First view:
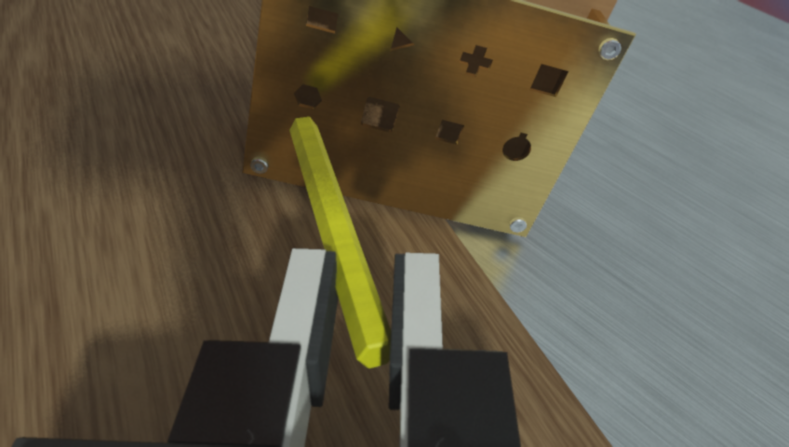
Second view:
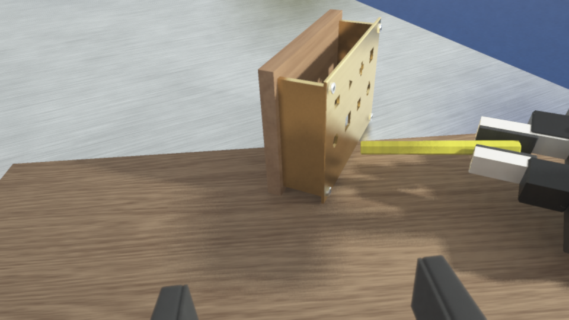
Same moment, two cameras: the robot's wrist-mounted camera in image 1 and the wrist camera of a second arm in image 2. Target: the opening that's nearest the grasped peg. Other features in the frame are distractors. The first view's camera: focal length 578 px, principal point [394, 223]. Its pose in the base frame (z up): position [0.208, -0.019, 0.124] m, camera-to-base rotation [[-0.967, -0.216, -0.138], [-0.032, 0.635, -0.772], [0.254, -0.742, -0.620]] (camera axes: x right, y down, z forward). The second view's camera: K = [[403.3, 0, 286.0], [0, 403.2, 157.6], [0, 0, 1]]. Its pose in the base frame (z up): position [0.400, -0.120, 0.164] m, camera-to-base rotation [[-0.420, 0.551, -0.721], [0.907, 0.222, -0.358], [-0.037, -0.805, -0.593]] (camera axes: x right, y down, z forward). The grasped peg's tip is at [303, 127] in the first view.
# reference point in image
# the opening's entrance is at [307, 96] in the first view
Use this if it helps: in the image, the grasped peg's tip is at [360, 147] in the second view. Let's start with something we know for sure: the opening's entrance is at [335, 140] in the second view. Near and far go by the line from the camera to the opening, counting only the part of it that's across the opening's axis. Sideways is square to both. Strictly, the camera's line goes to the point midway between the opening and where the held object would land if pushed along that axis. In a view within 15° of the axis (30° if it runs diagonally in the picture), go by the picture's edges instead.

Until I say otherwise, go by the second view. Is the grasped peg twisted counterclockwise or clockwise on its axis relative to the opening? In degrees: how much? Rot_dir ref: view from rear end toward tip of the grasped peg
Counterclockwise, 14°
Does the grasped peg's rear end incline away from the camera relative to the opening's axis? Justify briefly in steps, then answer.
If it were straight, the grasped peg would be seen about 79° from end-on
It's seen about 92° from end-on
Its rear end leans 92 - 79 = 13° away from the camera, so its tip points towards the camera
Answer: Yes
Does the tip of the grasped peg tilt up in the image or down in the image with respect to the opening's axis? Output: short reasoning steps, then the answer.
Tip at [360, 147]
50 mm back along its center line: [454, 147]
If it were straight, that would be at [455, 168]
The difference has a component of 20.5 px up in the image
At about 1.9 px/mm, that's 20.5 / 1.9 = 10.8 mm
Its rear end leans asin(10.8 / 50) = 12° that way, so its tip points down in the image
Answer: Down
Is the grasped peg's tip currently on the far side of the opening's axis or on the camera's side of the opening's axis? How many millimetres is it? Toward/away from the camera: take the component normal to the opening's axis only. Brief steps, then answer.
The second view: tip at [360, 147], opening at [335, 140]
The first view: tip at [303, 127], opening at [307, 96]
Let g be the gap along the axis, d the offset away from the second view's camera, and s the offset downward in the second view
s ≈ 1.0 mm
In the second view it looks 14.5 mm out along the axis: 0.97 g + 0.26 d = 14.5
In the first view it looks 1.3 mm across the axis (right is positive): 0.87 d - 0.49 s = 1.3
Solving: g = 14.4 mm, d = 2.1 mm
Answer: Far side, 2.1 mm
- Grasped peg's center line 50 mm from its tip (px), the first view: [340, 242]
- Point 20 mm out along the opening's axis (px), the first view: [297, 130]
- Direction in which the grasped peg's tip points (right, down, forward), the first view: [-0.28, -0.64, 0.72]
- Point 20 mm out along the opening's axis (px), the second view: [370, 148]
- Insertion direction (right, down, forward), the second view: [-0.91, -0.22, 0.36]
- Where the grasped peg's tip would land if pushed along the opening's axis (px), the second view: [336, 142]
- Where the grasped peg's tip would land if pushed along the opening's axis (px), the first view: [310, 103]
